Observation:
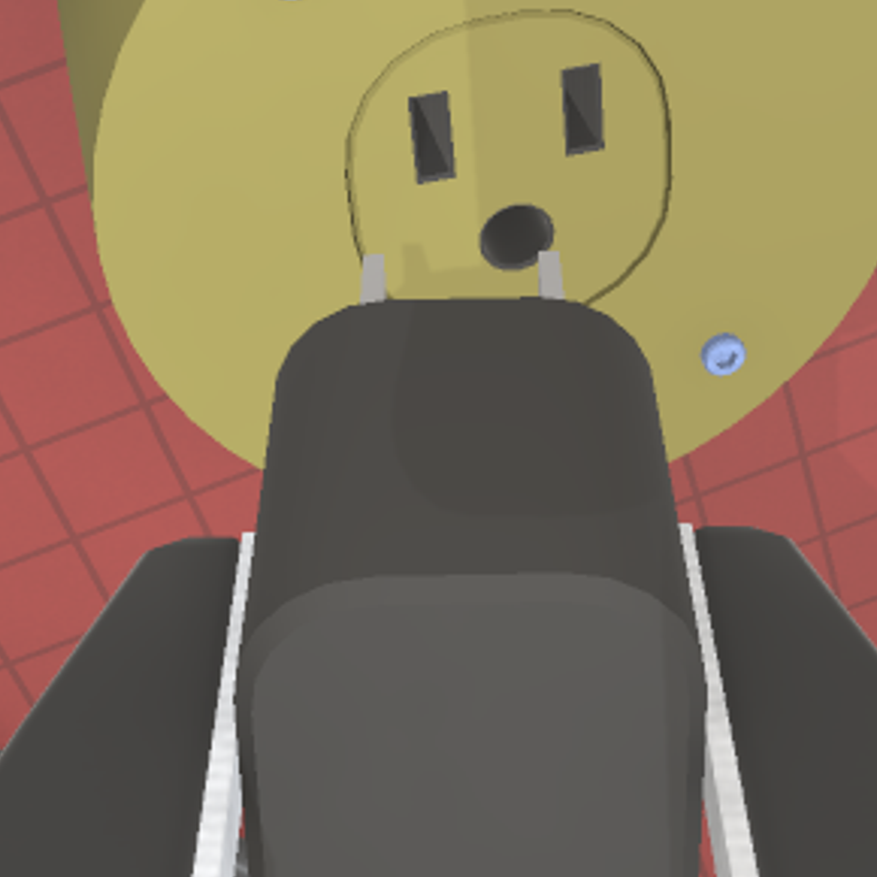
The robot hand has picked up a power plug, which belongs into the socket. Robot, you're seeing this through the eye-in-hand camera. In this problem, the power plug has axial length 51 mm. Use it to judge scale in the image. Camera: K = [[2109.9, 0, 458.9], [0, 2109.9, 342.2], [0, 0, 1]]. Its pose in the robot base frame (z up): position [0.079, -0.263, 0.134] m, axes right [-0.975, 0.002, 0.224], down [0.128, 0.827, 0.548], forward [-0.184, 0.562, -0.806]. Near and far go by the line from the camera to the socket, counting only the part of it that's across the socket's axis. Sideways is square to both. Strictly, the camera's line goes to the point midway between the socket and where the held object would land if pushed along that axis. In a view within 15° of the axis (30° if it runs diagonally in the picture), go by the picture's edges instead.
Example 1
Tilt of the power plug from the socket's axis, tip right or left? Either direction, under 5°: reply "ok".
Right

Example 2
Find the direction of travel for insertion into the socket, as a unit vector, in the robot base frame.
[0.00, 0.00, -1.00]

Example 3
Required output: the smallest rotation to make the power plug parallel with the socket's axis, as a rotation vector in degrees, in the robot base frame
[-6, -12, 0]

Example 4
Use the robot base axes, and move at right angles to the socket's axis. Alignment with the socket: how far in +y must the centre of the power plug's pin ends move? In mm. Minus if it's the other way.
-1.9

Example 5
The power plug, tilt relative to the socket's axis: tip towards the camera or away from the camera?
Away

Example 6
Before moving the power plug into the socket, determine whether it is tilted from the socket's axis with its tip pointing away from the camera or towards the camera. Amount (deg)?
Away, 10°

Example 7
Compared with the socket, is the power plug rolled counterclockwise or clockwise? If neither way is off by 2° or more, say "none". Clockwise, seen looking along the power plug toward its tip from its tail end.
Clockwise

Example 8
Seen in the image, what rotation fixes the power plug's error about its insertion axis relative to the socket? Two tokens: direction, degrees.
anticlockwise 4

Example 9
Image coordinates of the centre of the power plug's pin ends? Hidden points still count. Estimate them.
[463, 350]

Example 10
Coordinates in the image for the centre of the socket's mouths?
[512, 178]

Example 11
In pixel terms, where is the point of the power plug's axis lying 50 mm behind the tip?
[472, 796]

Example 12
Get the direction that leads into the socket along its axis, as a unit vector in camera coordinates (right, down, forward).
[-0.22, -0.55, 0.81]

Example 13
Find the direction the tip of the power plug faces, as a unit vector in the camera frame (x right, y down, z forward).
[-0.01, -0.48, 0.88]

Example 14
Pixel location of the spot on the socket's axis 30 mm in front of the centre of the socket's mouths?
[614, 381]

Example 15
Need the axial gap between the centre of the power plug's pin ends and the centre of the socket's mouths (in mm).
21.0 mm

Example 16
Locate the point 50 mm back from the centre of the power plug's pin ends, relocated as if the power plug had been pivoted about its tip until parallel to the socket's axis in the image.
[665, 845]

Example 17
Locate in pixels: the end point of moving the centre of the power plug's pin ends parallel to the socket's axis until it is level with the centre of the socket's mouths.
[406, 210]

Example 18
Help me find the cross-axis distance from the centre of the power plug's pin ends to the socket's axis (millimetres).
9.2 mm
